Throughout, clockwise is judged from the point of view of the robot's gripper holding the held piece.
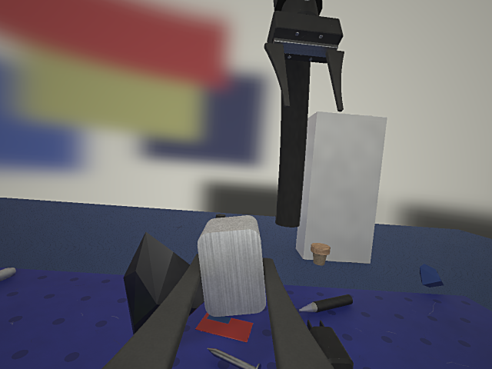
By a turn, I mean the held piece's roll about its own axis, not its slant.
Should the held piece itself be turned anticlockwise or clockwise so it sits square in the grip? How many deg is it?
10° clockwise
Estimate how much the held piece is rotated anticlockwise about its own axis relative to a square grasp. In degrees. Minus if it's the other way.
10
